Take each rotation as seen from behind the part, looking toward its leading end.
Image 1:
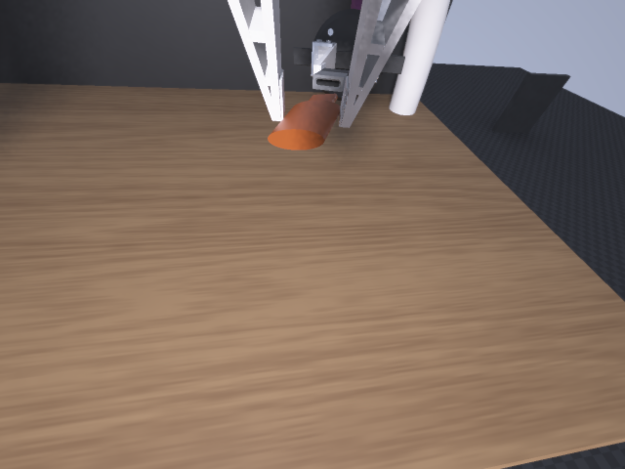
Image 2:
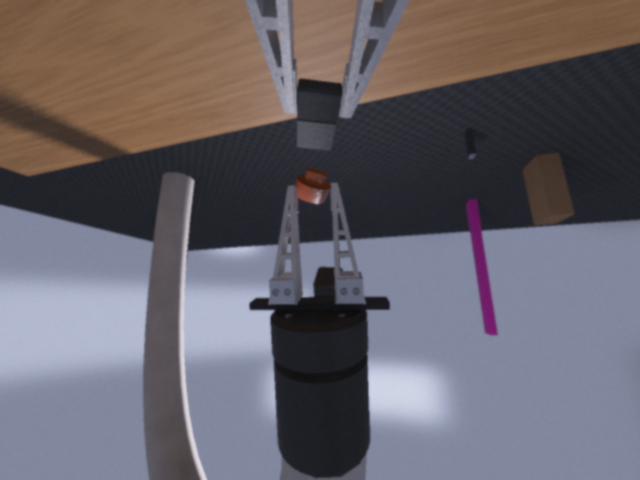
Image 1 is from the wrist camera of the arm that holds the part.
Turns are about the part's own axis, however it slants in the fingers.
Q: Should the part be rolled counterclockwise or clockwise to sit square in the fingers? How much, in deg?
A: clockwise, 14°
